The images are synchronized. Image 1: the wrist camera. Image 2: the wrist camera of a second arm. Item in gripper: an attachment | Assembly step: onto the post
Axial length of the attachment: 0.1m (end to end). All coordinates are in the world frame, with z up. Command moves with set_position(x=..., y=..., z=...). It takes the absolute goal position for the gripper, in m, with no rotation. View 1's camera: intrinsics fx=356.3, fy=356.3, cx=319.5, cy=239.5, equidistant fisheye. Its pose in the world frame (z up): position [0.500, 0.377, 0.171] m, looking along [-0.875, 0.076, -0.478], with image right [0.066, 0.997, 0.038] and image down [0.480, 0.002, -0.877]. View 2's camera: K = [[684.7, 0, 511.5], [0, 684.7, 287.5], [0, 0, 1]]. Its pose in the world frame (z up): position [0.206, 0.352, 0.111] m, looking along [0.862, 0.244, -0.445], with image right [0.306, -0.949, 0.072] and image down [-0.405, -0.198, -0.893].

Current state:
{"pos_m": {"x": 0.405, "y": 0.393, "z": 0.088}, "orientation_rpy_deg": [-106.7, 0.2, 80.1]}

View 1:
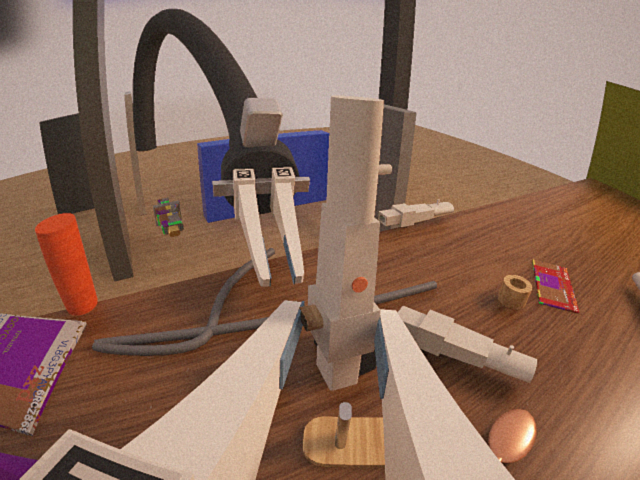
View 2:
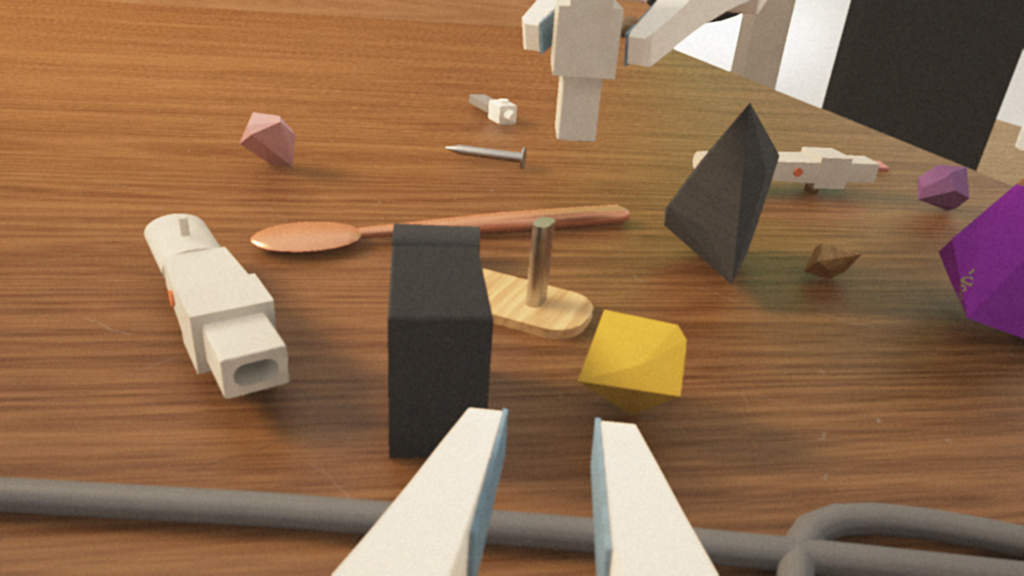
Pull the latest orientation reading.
[-106.7, 0.2, 80.1]
